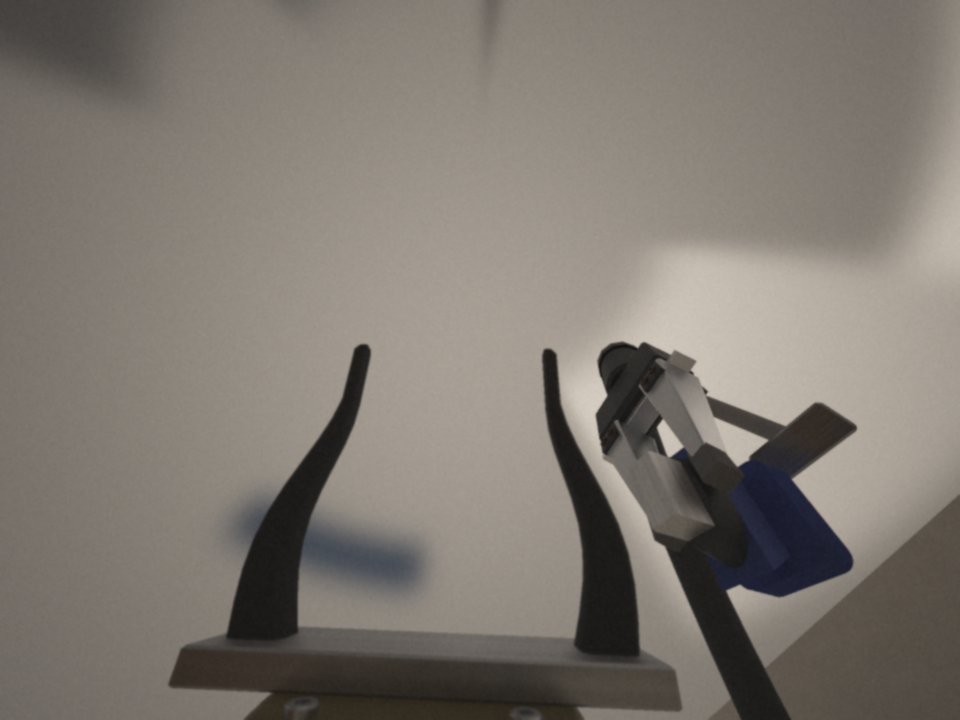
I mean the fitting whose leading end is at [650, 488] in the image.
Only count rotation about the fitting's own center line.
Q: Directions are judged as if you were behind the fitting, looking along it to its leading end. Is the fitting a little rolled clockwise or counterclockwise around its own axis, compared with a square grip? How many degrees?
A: 15° counterclockwise
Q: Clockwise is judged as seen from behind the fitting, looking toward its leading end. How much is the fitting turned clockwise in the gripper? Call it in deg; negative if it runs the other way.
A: -15
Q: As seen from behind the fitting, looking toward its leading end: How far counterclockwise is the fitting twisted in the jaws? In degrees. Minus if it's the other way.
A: 15
